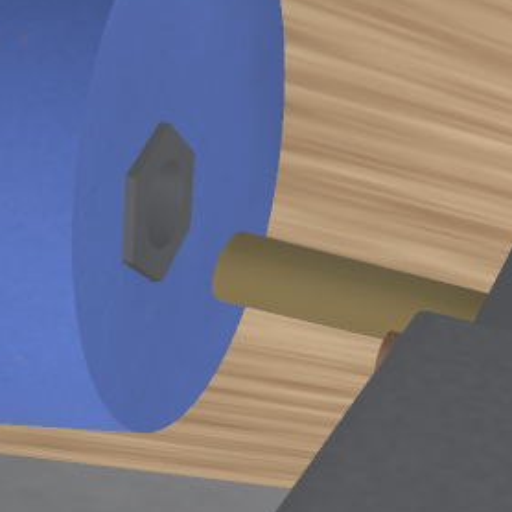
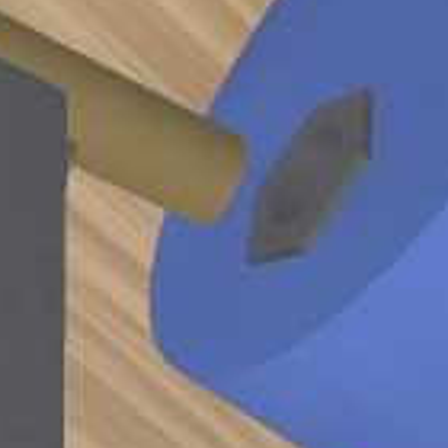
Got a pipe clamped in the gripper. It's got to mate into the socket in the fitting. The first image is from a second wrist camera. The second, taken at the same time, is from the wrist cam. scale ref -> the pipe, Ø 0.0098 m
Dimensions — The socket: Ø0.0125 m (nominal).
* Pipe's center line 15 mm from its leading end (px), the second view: (92, 117)
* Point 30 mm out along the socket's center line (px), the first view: (403, 237)
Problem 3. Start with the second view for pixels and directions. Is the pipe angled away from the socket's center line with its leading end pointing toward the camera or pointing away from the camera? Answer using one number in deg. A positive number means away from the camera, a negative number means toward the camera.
9
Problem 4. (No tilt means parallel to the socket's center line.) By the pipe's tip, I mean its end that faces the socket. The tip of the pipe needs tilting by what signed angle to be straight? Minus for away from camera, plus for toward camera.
+9°
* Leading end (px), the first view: (233, 266)
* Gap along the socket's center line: 10.7 mm
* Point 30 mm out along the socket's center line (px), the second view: (81, 19)
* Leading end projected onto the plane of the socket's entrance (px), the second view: (299, 234)
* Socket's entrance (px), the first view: (165, 204)
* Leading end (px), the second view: (217, 179)
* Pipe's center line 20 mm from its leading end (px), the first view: (388, 304)
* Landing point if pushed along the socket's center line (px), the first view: (137, 254)
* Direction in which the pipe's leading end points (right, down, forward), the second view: [0.79, 0.48, 0.38]
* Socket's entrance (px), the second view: (305, 173)
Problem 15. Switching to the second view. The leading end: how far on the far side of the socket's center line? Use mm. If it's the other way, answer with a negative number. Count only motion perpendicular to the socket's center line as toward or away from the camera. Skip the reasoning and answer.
-7.9
